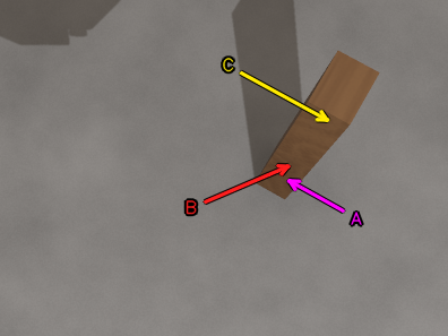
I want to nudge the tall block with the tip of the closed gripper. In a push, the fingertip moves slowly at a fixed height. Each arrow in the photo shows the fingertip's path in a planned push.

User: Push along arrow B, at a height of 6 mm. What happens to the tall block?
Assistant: It slides along with almost no turn.
